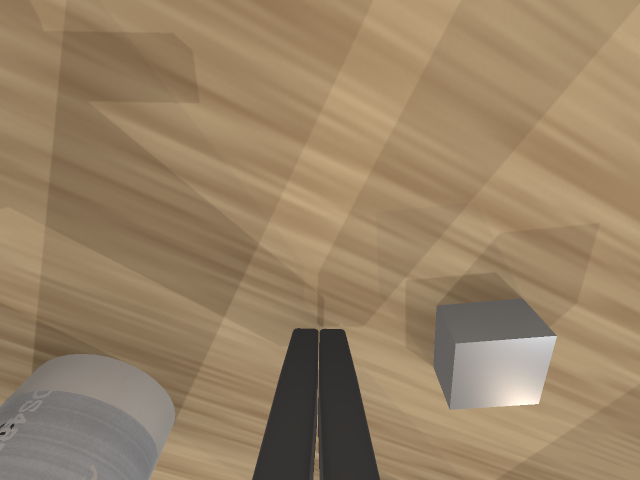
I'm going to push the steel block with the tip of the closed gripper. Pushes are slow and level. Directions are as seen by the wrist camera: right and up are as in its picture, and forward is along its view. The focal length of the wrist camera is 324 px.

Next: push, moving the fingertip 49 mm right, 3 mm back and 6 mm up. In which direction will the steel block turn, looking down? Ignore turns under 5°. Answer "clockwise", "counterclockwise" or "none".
clockwise

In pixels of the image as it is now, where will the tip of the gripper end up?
(483, 340)

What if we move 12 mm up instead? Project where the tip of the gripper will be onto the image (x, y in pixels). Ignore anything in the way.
(318, 314)

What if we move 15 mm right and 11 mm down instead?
(366, 390)

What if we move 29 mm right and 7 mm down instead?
(411, 379)

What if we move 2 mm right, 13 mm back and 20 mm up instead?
(327, 296)

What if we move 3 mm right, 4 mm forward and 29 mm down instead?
(327, 442)
